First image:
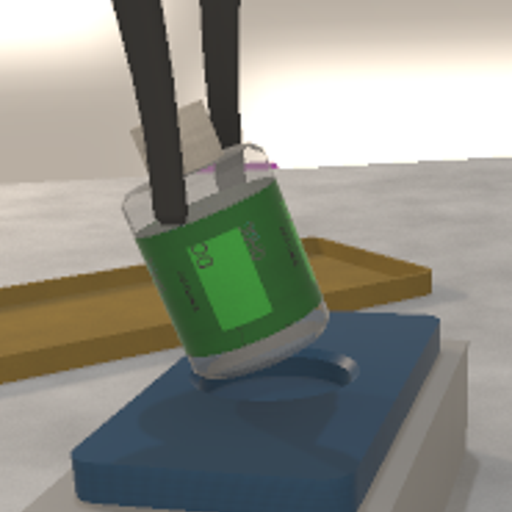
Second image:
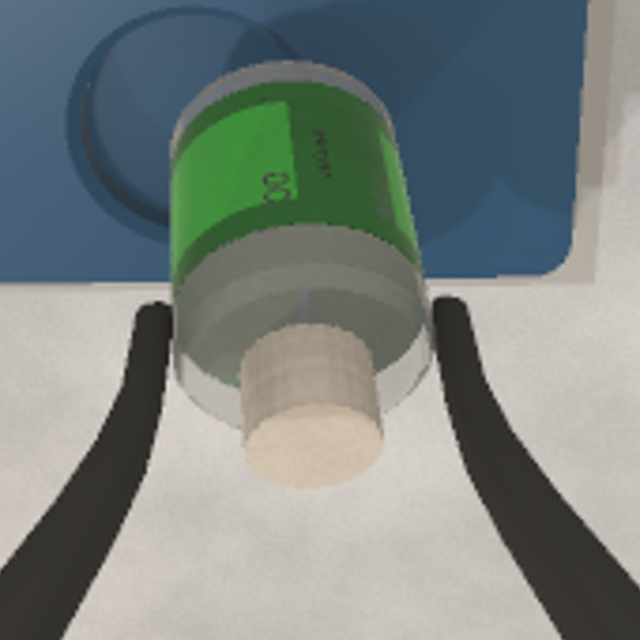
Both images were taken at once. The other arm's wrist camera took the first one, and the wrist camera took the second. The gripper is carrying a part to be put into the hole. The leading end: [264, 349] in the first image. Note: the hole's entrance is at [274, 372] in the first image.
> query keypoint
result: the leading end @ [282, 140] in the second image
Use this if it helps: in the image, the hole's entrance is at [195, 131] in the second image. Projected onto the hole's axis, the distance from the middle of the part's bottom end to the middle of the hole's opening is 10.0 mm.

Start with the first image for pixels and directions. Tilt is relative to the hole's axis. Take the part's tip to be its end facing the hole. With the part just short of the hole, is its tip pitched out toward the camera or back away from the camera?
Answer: Out toward the camera
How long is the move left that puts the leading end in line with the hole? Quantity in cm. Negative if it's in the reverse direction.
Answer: -0.2
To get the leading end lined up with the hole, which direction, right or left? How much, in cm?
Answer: Right, 0.2 cm
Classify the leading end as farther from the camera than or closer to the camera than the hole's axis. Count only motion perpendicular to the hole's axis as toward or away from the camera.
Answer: Closer
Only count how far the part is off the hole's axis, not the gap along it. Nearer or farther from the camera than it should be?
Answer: nearer
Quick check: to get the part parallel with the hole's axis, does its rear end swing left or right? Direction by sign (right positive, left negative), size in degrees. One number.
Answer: 19
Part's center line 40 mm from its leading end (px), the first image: [194, 183]
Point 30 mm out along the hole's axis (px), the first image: [268, 249]
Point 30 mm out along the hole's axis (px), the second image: [179, 212]
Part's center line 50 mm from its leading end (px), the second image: [310, 412]
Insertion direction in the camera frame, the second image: [0.01, -0.37, 0.93]
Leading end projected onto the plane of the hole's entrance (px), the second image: [282, 116]
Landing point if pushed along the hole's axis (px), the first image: [266, 391]
